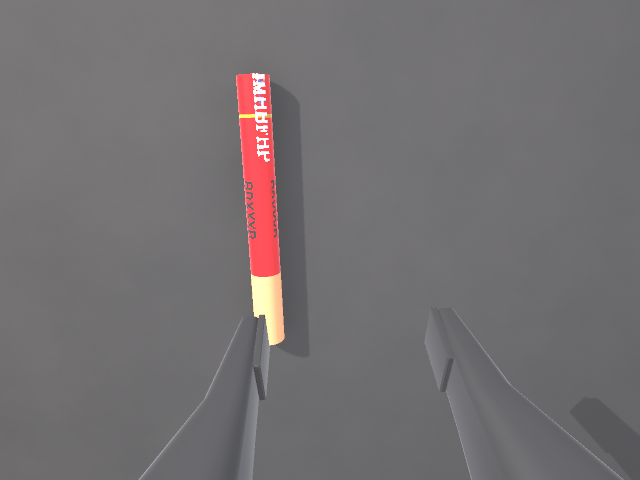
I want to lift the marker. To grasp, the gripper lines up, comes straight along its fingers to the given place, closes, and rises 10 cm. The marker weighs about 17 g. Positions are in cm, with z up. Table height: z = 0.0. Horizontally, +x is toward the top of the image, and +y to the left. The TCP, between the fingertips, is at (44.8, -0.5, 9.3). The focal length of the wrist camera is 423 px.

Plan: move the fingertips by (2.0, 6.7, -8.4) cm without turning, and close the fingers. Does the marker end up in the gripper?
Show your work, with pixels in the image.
Open fingertips: (152, 221) and (258, 216)
Their height above the table: 1.0 cm
Way in: a finger hits the marker at (261, 239).
Answer: No
